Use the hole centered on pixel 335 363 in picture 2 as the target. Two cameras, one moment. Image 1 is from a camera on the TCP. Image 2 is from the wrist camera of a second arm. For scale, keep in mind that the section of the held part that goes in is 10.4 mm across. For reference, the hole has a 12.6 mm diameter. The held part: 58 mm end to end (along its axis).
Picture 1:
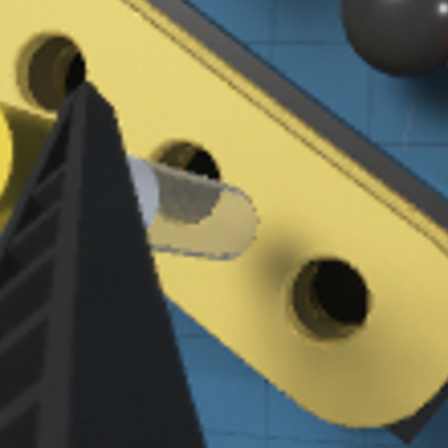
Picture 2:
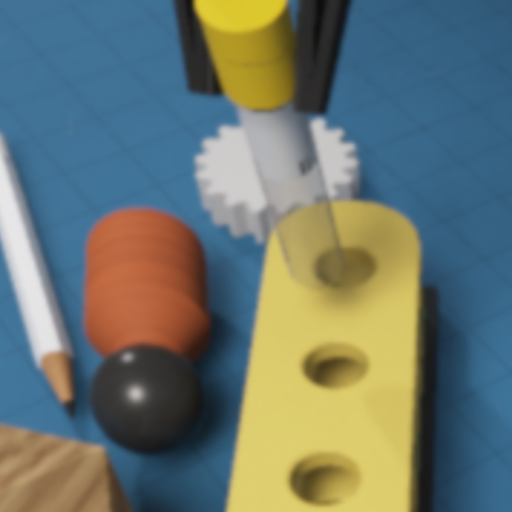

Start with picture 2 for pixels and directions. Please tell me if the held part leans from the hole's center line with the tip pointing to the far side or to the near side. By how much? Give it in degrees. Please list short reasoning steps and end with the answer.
Tip at [317, 268]
50 mm back along its center line: [254, 44]
If it were straight, that would be at [277, 1]
The difference has a component of 34.7 px to the near side
At about 3.8 px/mm, that's 34.7 / 3.8 = 9.1 mm
Its rear end leans asin(9.1 / 50) = 10° that way, so its tip points to the far side
=> far side, 10°

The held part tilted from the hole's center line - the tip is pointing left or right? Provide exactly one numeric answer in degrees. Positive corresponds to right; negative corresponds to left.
5

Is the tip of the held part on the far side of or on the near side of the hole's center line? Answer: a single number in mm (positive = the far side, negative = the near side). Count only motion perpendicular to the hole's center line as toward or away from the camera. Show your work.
Picture 2: tip at [317, 268], hole at [335, 363]
Picture 1: tip at [225, 223], hole at [180, 183]
Let g be the gap along the axis, d the offset away from picture 2's camera, and s the offset to the right in picture 2
s ≈ -0.8 mm
In picture 2 it looks 17.4 mm out along the axis: 0.71 g + 0.7 d = 17.4
In picture 1 it looks -5.6 mm out along the axis: 0.36 g - 0.79 d + 0.51 s = -5.6
Solving: g = 12.4 mm, d = 12.2 mm
=> 12.2
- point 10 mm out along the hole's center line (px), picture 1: [155, 186]
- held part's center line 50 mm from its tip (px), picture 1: [5, 170]
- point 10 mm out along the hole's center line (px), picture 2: [330, 323]
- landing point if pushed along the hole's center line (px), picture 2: [324, 319]
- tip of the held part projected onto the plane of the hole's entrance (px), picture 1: [252, 217]

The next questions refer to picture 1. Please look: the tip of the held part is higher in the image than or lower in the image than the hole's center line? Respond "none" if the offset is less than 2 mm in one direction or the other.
lower

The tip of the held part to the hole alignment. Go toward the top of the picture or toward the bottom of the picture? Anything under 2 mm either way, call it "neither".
up

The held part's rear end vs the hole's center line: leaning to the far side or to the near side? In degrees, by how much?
far side, 6°

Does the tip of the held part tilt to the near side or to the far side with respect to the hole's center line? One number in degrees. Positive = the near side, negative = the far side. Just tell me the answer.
6
